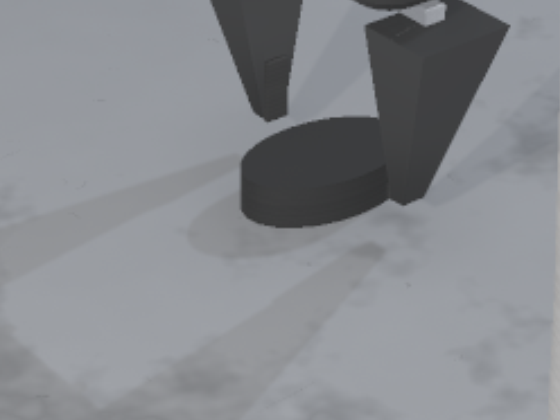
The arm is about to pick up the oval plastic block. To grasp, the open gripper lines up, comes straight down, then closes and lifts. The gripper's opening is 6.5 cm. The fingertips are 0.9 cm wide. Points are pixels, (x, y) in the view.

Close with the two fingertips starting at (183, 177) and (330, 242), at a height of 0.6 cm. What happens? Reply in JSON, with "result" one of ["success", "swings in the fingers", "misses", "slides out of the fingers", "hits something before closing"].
{"result": "slides out of the fingers"}
